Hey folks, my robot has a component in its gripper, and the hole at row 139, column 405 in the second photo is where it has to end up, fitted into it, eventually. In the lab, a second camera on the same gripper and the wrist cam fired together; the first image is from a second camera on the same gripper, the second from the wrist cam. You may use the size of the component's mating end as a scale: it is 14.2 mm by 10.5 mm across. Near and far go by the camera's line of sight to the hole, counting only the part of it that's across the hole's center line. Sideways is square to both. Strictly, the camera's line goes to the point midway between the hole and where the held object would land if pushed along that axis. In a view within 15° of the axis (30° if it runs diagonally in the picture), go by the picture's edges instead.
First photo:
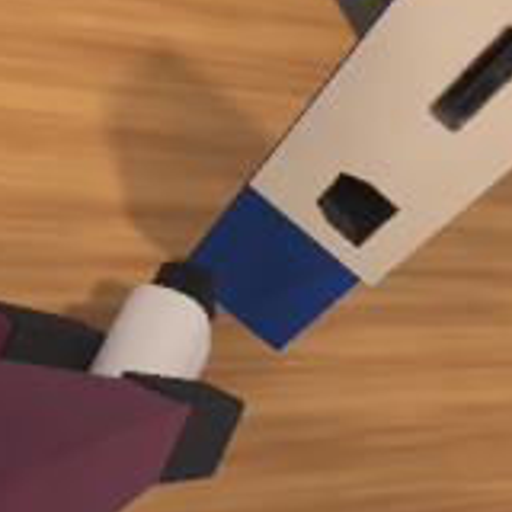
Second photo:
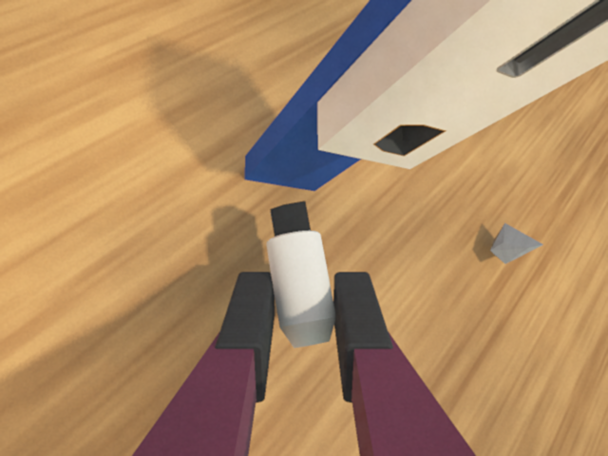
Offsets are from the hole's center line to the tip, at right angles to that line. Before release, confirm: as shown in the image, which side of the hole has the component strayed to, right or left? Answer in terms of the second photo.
Left

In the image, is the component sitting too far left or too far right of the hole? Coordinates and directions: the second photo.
Left

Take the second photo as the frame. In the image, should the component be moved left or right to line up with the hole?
Right

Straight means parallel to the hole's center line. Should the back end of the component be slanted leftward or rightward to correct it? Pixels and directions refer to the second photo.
It should be slanted leftward.

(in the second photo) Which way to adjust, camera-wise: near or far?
Near.

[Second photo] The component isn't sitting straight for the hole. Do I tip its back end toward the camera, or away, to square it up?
Toward

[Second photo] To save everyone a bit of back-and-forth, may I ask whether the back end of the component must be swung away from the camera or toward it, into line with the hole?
Toward
